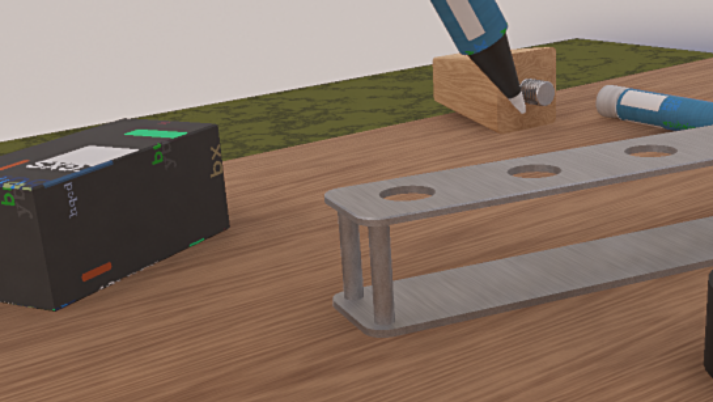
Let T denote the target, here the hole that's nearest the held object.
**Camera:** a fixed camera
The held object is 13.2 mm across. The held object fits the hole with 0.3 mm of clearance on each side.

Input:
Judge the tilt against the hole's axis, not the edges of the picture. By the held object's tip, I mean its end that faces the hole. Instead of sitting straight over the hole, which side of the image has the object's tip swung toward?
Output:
Right

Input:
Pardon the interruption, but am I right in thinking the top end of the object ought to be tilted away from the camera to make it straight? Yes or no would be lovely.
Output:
Yes

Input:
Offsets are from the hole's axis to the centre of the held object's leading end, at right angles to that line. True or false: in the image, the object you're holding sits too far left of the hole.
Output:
True

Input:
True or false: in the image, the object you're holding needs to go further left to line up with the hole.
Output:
False
